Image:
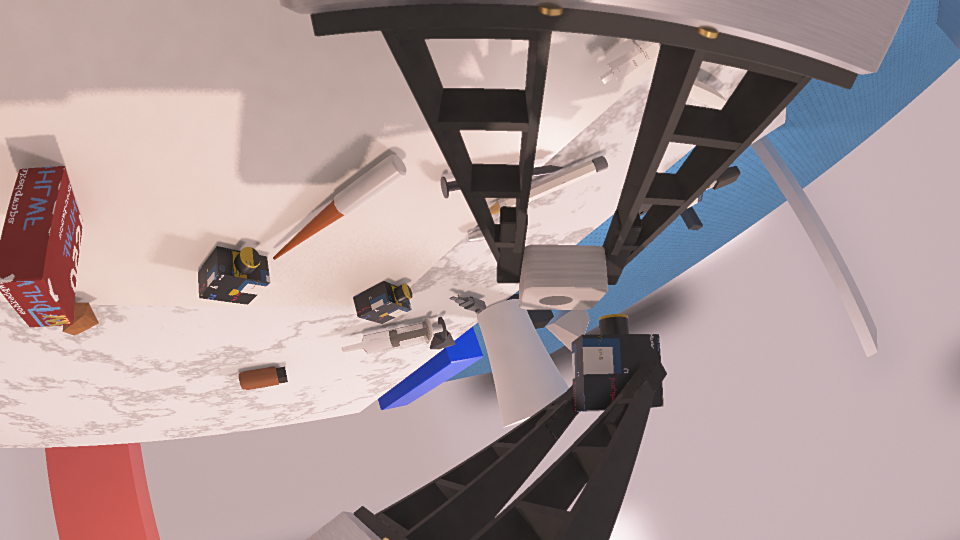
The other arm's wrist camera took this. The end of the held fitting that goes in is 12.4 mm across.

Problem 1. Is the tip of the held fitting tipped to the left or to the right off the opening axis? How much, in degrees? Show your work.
Tip at (613, 317)
30 mm back along its center line: (617, 389)
If it were straight, that would be at (617, 389)
The difference has a component of 0.0 px to the left
At about 2.48 px/mm, that's 0.0 / 2.48 = 0.0 mm
Its tail end leans asin(0.0 / 30) = 0° that way
Answer: 0°
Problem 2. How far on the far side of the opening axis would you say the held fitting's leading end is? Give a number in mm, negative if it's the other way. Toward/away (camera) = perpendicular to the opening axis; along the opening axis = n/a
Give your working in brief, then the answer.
Tip at (613, 317), opening at (555, 300)
Gap along the axis ≈ 2.4 mm
Pushed straight in, it lands at (613, 311)
Its miss has a component of 14.5 px further from the camera
Scale that way ≈ 0.66 px/mm
Offset = 14.5 / 0.66 = 22.0 mm
Answer: 22.0
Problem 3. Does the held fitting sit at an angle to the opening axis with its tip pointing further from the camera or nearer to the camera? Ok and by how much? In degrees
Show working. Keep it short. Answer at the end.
If it were straight, the held fitting would be seen about 77° from end-on
It's seen about 77° from end-on
Its tail end leans 77 - 77 = 0°
Answer: 0°
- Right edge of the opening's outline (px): (572, 299)
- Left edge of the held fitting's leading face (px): (599, 318)
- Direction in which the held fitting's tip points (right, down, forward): [0.01, -0.93, 0.35]
